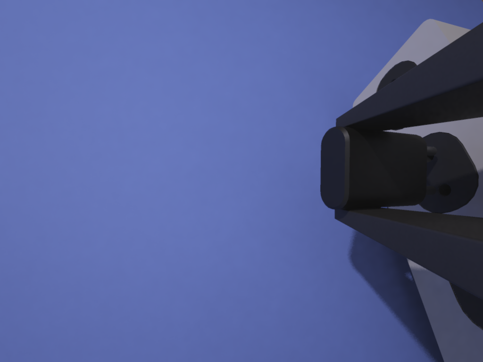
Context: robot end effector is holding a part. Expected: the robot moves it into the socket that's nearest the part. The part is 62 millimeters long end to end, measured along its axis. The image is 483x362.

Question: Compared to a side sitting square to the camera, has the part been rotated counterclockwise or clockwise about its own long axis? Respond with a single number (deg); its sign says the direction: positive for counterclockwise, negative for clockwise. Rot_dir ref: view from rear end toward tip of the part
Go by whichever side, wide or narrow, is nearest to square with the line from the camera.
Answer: 2.9

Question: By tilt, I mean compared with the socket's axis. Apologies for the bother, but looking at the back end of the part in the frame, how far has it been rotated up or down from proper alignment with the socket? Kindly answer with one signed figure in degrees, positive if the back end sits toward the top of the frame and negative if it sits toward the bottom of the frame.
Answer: -1.7°

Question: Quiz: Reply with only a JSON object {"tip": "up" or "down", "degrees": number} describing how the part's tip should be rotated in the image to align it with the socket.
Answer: {"tip": "down", "degrees": 1.7}

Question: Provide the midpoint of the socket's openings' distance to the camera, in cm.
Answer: 15.8 cm

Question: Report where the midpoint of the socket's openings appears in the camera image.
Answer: [435, 172]

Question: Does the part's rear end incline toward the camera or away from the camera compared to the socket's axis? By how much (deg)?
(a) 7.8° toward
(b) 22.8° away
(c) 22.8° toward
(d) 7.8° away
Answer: a

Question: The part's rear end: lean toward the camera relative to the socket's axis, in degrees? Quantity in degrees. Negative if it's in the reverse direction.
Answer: 7.8

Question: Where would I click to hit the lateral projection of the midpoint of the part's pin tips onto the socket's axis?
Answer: [429, 172]

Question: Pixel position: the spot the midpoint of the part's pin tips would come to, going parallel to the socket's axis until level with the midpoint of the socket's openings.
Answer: [438, 171]

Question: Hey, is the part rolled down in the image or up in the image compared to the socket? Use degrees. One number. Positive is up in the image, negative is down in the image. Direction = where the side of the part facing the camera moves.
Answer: -27.9

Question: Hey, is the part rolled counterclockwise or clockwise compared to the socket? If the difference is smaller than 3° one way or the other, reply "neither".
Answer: Clockwise

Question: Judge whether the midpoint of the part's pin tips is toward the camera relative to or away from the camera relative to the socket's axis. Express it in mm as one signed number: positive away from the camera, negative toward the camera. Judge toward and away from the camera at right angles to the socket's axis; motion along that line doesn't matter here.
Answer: -1.2

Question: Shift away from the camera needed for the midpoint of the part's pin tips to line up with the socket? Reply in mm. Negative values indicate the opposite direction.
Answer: 1.2

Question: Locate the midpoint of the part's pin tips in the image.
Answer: [432, 170]

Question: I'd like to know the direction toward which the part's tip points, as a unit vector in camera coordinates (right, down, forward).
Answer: [0.92, 0.00, 0.39]
